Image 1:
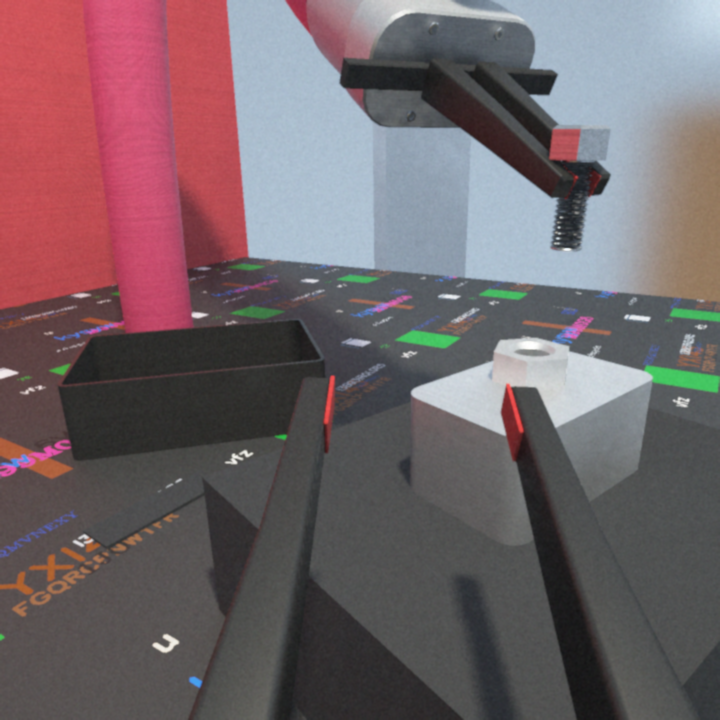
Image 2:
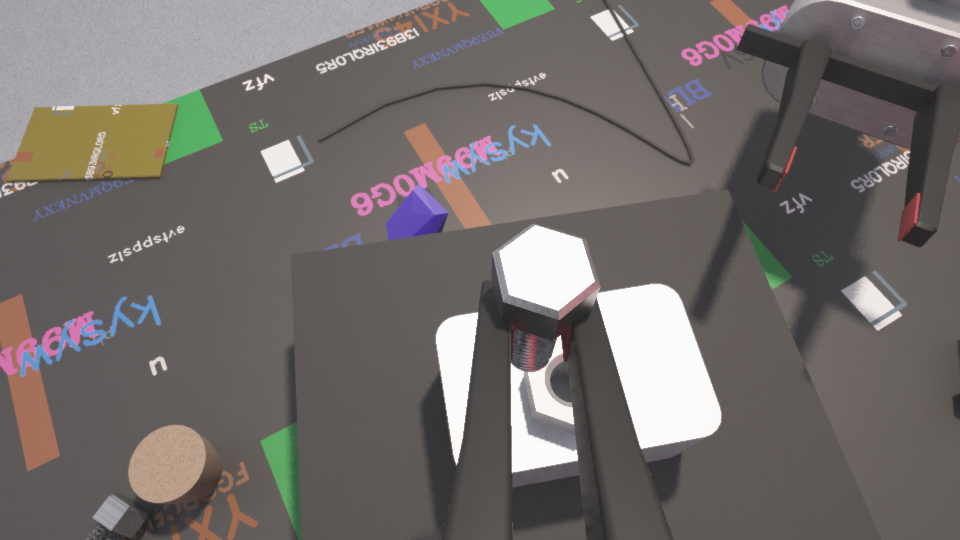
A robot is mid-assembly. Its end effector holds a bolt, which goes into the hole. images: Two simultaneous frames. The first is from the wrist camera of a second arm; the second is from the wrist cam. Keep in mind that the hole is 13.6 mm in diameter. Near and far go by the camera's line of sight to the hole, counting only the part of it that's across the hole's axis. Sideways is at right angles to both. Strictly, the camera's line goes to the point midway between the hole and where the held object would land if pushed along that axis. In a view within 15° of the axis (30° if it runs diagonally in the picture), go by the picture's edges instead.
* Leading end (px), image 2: x=528, y=351
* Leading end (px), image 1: x=565, y=248
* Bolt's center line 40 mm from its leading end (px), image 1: x=581, y=134
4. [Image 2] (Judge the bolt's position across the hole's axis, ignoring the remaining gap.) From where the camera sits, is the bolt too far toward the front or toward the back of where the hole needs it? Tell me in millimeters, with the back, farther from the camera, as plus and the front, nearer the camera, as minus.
-9.4 mm
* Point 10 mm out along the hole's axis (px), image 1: x=534, y=323
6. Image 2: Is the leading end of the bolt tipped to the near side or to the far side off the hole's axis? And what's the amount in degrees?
Near side, 2°
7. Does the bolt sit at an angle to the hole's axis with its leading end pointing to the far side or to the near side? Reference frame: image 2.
Near side
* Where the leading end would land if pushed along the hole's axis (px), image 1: x=556, y=339
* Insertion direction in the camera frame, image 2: [0.00, 0.45, 0.89]
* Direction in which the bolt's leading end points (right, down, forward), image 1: [0.00, 0.92, 0.38]
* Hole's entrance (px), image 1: x=531, y=349
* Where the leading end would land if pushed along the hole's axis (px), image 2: x=519, y=390
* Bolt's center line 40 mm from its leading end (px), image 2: x=544, y=274
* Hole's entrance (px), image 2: x=572, y=379
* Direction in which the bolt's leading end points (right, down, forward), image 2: [-0.01, 0.49, 0.87]
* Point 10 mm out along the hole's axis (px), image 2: x=577, y=369
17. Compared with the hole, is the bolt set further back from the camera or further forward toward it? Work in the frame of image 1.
Further back
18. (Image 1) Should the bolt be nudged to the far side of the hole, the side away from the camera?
No
